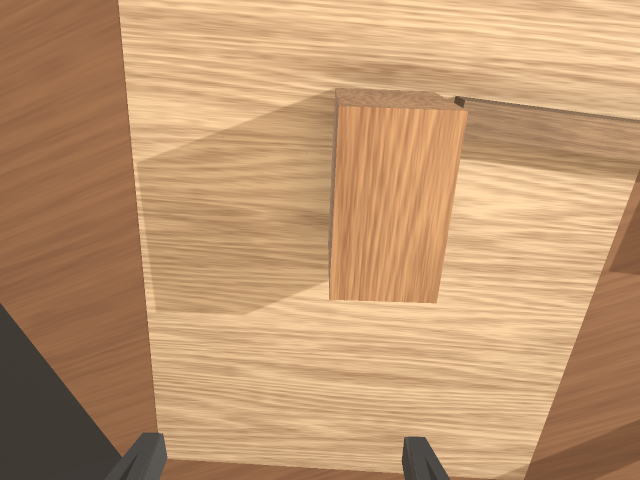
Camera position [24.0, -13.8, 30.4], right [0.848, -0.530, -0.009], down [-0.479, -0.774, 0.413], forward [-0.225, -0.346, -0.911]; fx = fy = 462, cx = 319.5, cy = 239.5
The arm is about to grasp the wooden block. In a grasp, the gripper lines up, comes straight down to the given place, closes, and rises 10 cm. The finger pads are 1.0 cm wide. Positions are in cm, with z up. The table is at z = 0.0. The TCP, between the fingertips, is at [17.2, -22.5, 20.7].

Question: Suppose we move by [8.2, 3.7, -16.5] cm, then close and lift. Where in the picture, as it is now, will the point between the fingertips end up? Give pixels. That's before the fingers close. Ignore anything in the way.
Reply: [394, 100]

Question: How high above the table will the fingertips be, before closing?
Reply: 4.2 cm

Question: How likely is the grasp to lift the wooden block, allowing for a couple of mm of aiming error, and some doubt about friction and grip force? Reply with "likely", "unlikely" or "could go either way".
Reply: likely

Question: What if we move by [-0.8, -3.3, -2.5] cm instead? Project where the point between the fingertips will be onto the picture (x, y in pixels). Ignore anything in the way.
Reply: [321, 455]

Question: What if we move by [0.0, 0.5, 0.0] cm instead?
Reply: [275, 437]

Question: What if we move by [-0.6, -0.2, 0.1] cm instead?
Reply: [271, 459]

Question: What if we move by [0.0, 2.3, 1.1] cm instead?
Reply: [229, 425]

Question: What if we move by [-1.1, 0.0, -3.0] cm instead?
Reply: [265, 389]
